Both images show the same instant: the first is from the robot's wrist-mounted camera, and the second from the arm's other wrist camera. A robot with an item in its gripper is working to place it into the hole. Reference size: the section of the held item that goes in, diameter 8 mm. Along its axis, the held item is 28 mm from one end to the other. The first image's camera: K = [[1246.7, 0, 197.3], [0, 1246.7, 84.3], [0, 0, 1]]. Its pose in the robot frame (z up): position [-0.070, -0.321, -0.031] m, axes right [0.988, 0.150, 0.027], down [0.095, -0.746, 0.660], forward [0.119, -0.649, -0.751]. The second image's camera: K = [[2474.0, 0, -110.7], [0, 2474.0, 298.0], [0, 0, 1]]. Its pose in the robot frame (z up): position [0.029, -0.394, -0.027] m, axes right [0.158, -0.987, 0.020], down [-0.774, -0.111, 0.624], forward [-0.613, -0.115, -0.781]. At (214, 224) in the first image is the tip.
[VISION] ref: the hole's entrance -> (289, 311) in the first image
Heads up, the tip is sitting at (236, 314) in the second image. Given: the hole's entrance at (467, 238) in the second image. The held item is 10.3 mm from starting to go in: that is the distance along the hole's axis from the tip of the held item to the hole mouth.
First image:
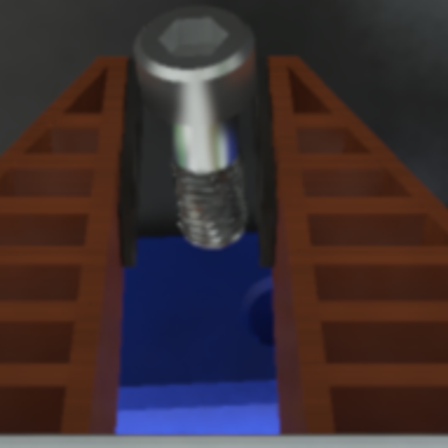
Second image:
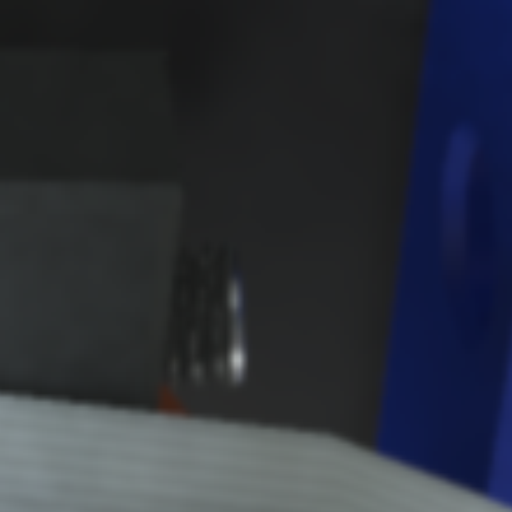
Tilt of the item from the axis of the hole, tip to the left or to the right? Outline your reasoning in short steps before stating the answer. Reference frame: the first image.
Tip at (214, 224)
20 mm back along its center line: (199, 93)
If it were straight, that would be at (208, 96)
The difference has a component of 8.9 px to the left
At about 9.45 px/mm, that's 8.9 / 9.45 = 0.9 mm
Its tail end leans asin(0.9 / 20) = 3° that way, so its tip points to the right
So: Right
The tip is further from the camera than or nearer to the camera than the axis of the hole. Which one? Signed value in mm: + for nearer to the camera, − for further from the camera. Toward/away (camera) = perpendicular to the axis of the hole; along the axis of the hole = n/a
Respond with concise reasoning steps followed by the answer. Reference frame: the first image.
The first image: tip at (214, 224), hole at (289, 311)
The second image: tip at (236, 314), hole at (467, 238)
Let g be the gap along the axis, d the offset away from the first image's camera, and s the offset to the right in the first image
s ≈ -8.6 mm
In the first image it looks 9.7 mm out along the axis: 0.62 g + 0.78 d + 0.04 s = 9.7
In the second image it looks 12.1 mm out along the axis: 0.97 g + 0.17 d - 0.15 s = 12.1
Solving: g = 10.3 mm, d = 4.7 mm
So: -4.7
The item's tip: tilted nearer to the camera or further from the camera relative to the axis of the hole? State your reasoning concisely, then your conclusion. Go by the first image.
Tip at (214, 224)
20 mm back along its center line: (199, 93)
If it were straight, that would be at (208, 96)
The difference has a component of 3.9 px further from the camera
At about 6.31 px/mm, that's 3.9 / 6.31 = 0.6 mm
Its tail end leans asin(0.6 / 20) = 2° that way, so its tip points nearer to the camera
So: Nearer
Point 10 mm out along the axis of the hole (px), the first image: (289, 256)
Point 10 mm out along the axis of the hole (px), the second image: (265, 245)
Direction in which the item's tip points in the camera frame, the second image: [1.00, -0.05, -0.06]
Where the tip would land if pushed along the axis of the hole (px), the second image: (430, 306)
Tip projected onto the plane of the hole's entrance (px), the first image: (216, 282)
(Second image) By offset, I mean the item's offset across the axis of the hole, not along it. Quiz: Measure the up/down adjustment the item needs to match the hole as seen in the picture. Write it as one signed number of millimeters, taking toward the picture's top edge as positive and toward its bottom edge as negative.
+3.5 mm
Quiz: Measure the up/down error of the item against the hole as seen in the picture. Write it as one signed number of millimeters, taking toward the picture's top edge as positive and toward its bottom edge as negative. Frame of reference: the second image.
-3.5 mm
